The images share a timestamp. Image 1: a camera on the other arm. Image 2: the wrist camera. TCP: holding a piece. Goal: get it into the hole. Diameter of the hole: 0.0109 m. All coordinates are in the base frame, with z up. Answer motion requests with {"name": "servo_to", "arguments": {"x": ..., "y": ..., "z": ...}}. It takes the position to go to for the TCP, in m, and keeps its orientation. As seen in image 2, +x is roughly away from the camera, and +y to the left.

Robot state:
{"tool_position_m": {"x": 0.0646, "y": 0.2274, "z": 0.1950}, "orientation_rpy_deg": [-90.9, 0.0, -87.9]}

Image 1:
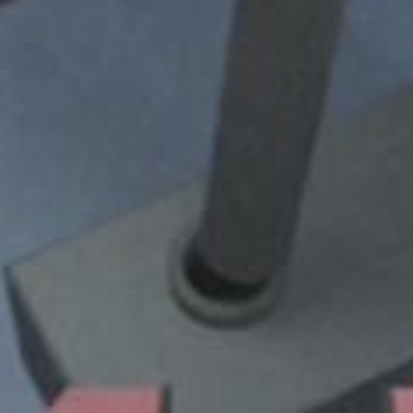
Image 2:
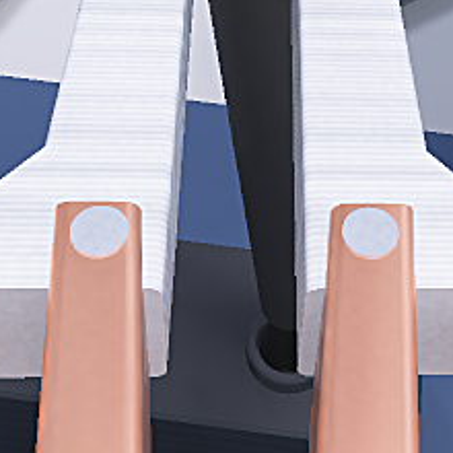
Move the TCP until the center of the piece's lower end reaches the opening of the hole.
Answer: {"name": "servo_to", "arguments": {"x": 0.0618, "y": 0.2273, "z": 0.1861}}
